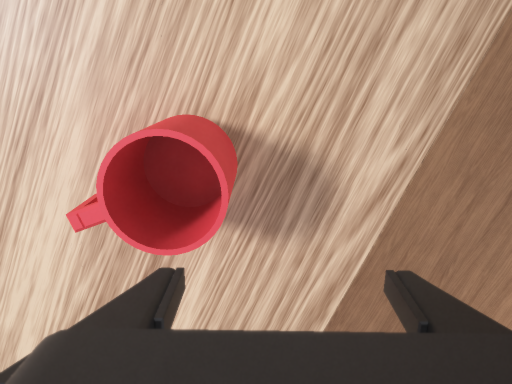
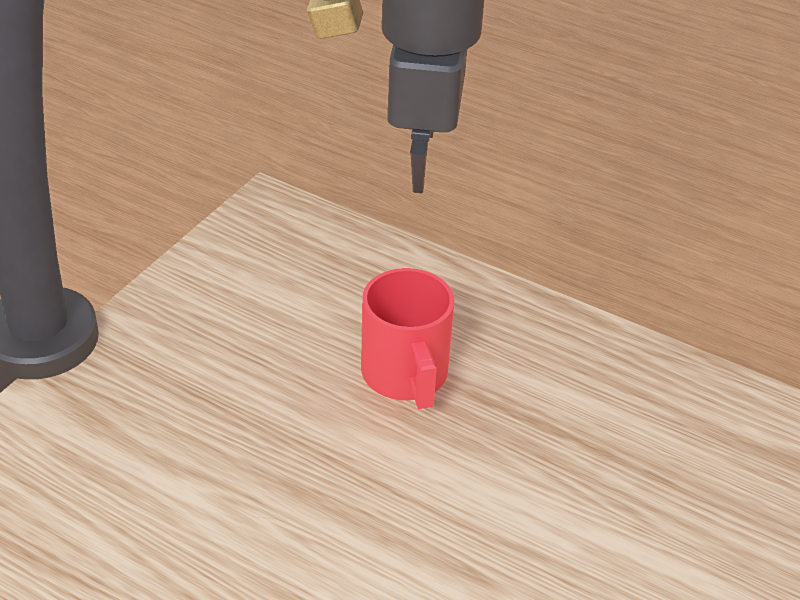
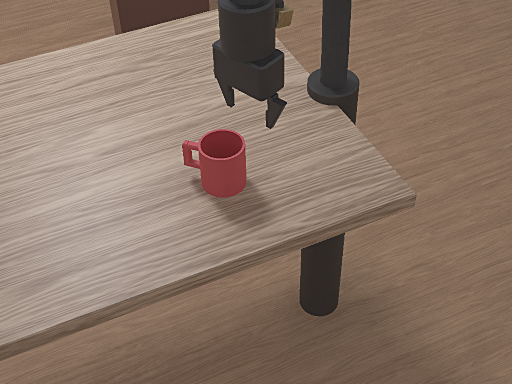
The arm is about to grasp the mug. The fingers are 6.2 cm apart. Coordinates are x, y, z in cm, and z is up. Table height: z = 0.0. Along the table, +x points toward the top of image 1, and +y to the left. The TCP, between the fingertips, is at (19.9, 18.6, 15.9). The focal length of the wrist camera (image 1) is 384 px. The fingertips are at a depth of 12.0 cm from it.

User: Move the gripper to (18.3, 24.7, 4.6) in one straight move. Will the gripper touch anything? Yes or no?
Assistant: Yes

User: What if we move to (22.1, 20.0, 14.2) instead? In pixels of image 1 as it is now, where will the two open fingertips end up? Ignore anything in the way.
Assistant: (149, 195) and (333, 196)

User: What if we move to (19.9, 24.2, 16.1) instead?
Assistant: (2, 279) and (202, 282)

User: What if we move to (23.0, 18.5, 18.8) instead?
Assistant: (157, 218) and (446, 221)

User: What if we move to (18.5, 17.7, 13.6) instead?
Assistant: (221, 280) and (385, 282)
